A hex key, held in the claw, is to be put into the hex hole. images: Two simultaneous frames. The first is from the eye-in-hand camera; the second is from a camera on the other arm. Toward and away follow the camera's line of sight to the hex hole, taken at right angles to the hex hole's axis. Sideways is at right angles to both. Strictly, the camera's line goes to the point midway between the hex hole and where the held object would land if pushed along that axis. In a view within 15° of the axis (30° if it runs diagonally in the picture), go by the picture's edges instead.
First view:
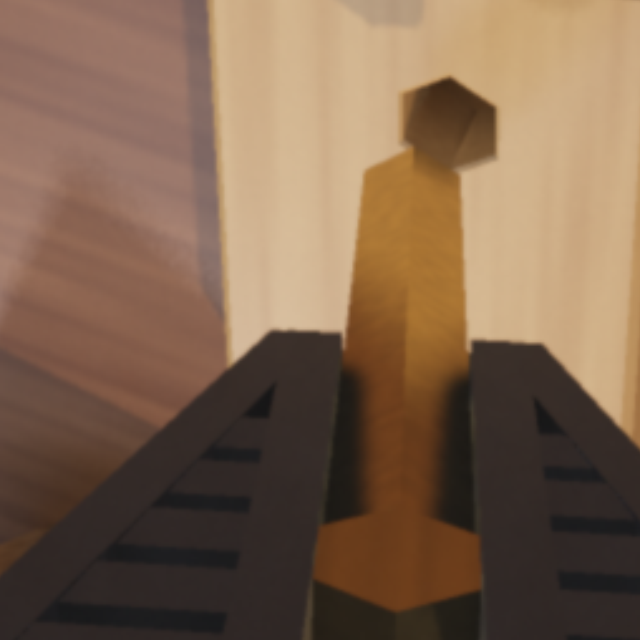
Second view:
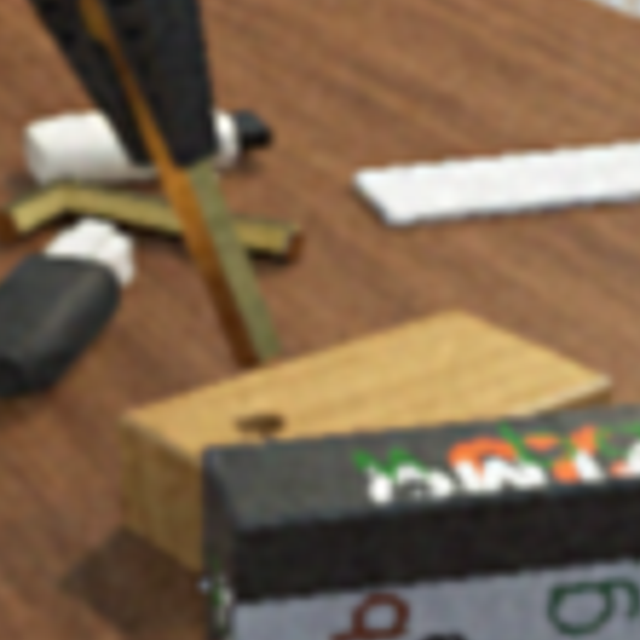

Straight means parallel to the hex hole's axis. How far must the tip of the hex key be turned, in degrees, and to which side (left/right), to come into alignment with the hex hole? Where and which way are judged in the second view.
20 degrees, left
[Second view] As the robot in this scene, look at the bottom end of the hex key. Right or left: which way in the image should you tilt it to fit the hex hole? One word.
left
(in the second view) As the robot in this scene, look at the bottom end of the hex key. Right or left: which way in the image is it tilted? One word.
right
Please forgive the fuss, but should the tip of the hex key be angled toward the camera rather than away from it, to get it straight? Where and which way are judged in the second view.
No
